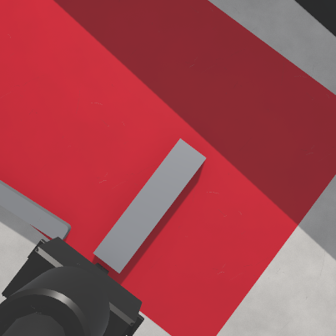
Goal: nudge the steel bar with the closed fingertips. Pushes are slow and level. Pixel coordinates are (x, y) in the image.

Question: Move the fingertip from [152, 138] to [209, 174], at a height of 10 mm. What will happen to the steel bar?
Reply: It slides, and turns clockwise by about 35° (seen from above).
